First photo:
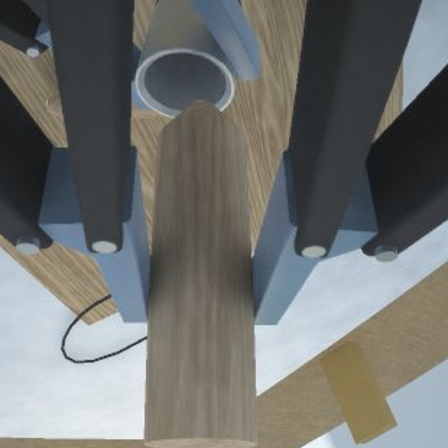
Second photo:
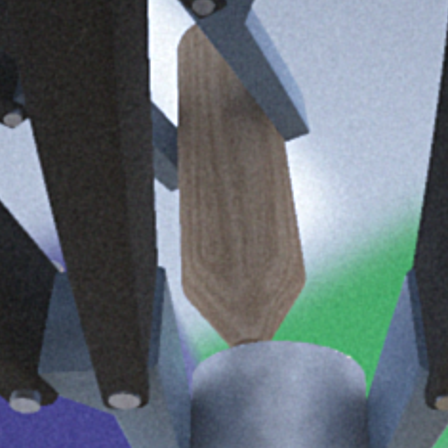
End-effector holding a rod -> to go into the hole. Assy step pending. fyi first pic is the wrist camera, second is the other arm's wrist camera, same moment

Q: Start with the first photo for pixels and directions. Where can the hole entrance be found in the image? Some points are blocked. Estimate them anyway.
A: [184, 87]

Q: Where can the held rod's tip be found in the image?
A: [201, 107]

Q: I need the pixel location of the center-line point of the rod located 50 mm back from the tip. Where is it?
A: [201, 225]

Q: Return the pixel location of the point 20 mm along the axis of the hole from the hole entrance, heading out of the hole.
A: [177, 125]

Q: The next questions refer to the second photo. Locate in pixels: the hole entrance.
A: [278, 380]

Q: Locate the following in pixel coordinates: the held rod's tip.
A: [249, 347]

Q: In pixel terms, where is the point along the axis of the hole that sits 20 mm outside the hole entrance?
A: [277, 300]

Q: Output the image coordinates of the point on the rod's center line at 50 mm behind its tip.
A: [235, 186]

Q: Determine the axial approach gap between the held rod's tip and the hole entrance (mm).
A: 9.7 mm

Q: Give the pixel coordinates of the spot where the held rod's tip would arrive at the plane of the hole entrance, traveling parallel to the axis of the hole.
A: [249, 386]

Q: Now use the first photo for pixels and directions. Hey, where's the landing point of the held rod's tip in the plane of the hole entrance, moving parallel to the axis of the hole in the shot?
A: [203, 89]

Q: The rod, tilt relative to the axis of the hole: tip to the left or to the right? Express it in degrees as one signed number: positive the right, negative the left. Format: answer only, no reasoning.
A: -5

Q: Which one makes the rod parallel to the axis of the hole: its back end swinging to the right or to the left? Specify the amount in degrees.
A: Left, 5°

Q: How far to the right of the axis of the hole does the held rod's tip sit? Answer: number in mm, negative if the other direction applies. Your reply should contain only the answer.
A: 7.1
